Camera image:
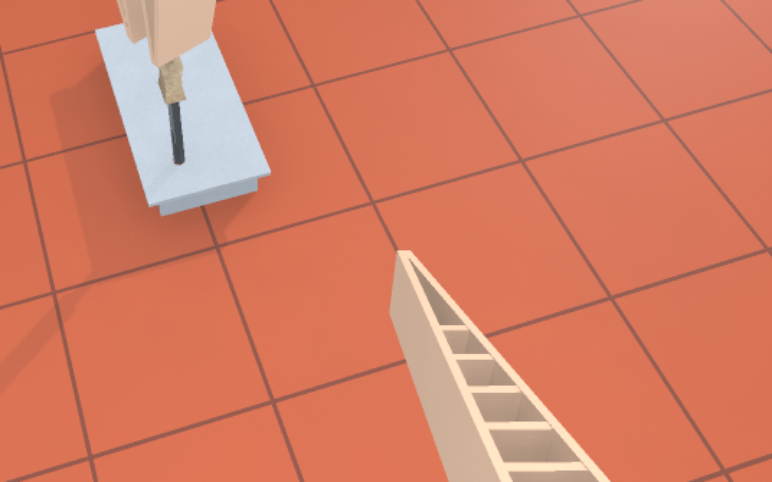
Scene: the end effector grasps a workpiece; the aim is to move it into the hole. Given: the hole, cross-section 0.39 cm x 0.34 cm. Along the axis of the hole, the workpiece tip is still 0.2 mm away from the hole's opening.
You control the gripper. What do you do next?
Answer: It's lined up and straight, so guide it straight in.
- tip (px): x=179, y=159
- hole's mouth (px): x=179, y=160
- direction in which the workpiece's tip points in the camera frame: [0.05, 0.55, 0.83]
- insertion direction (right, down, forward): [0.05, 0.55, 0.83]
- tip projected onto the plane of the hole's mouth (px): x=179, y=160
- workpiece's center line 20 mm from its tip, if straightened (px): x=174, y=119
